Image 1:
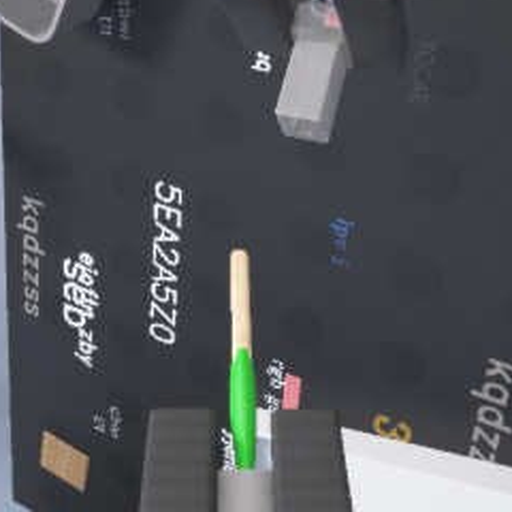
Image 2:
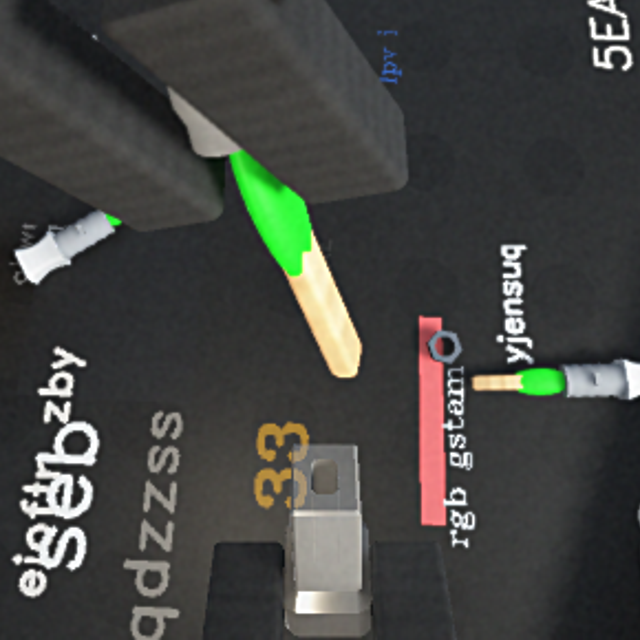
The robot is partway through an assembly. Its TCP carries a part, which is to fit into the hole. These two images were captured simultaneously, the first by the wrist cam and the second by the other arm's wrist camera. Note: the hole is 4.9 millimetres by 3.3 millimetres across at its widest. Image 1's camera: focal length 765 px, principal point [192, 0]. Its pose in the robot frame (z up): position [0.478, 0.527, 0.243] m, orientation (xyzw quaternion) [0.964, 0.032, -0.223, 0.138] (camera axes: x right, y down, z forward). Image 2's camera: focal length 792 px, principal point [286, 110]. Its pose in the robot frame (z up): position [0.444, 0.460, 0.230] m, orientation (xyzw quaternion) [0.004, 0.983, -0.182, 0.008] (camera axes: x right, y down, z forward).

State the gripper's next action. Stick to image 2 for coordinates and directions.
Swing the part's rear end 18 degrees to the right, pivoting on its tip. Twist it 12 degrees anticlockwise, as seen from its rear end. Shift the part 2.9 mm to the left and 6.3 mm further from the camera. Then slide it straight in.
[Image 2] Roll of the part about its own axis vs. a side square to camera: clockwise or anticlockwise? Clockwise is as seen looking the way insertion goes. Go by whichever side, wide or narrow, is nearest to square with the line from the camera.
clockwise
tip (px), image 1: [239, 253]
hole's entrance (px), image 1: [301, 128]
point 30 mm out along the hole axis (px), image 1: [256, 300]
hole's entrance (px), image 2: [324, 476]
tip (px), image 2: [348, 363]
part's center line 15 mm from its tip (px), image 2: [297, 249]
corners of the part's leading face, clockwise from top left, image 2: [341, 351], [361, 349], [356, 376], [335, 377]
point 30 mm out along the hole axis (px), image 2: [319, 283]
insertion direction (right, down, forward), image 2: [0.04, 0.88, 0.47]
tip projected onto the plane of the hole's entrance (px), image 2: [349, 524]
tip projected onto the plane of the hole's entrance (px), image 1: [280, 110]
